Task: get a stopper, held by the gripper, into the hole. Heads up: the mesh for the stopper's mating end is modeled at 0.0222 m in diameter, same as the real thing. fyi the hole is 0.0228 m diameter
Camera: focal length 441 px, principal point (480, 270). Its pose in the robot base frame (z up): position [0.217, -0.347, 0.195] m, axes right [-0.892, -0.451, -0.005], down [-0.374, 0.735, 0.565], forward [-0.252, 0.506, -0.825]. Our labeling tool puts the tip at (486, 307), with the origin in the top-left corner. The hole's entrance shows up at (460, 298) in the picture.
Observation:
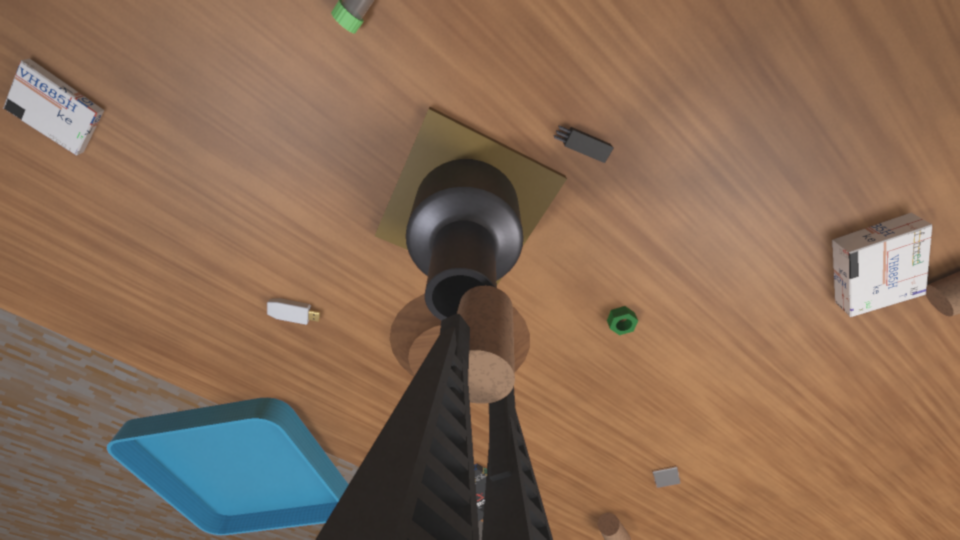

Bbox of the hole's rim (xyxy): [431, 275, 489, 320]
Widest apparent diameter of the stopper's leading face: 53 px
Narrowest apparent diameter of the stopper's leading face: 42 px
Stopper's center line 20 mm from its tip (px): (482, 341)
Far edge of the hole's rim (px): (460, 320)
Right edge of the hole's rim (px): (489, 299)
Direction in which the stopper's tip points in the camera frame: [0.08, -0.53, 0.84]
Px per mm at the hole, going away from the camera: 2.0
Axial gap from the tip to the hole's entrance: 3 mm
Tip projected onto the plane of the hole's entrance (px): (486, 302)
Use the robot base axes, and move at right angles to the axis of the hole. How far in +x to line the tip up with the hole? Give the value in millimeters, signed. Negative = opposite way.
10
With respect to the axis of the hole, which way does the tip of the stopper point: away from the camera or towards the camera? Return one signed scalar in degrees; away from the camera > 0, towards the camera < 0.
2
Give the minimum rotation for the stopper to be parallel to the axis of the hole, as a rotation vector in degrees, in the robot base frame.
[0, -5, 0]
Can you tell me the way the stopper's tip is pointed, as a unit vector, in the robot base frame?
[-0.09, 0.00, -1.00]
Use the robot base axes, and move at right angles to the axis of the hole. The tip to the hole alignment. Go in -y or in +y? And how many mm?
3 mm +y
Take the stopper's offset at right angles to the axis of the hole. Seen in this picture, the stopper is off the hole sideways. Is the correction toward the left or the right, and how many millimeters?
Toward the left, 10 mm
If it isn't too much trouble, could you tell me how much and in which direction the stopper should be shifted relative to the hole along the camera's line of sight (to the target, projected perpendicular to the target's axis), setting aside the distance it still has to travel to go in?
2 mm toward the camera
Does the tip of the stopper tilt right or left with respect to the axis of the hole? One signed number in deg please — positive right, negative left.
5
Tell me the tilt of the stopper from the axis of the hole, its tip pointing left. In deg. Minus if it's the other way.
-5
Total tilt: 5°
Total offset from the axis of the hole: 10 mm
